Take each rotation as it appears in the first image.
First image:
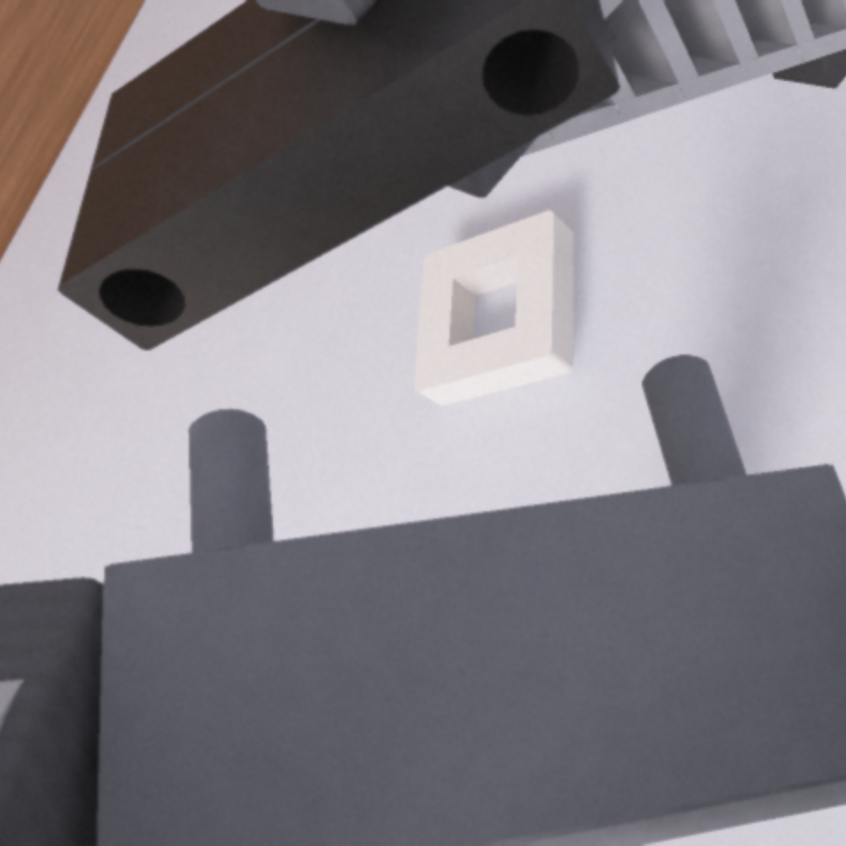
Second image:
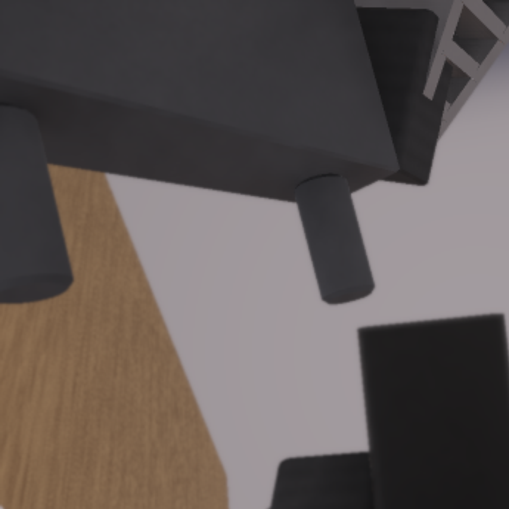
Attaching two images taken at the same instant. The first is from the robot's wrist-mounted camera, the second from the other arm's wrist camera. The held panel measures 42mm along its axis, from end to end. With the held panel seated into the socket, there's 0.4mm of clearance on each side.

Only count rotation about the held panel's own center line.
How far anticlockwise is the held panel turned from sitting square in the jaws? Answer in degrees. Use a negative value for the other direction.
-5
